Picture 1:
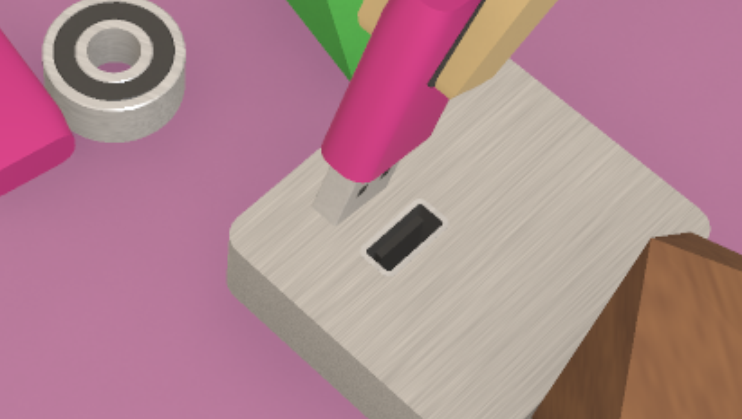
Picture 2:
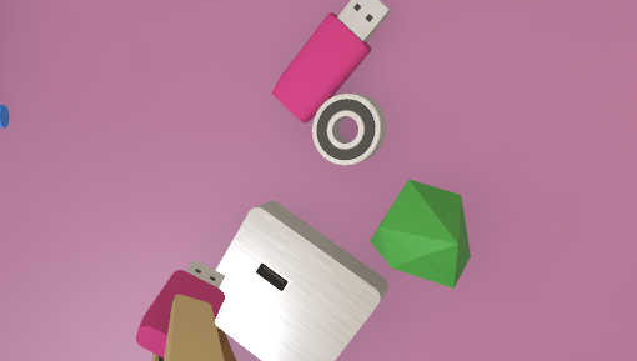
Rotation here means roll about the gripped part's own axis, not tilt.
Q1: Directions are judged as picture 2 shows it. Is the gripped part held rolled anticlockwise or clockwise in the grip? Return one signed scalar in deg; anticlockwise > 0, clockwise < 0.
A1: 0.0
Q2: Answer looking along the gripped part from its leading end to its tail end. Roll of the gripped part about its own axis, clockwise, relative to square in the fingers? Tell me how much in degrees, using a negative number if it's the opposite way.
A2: 0.0
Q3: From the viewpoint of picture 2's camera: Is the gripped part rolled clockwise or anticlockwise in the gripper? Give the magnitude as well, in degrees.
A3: 0.0 degrees
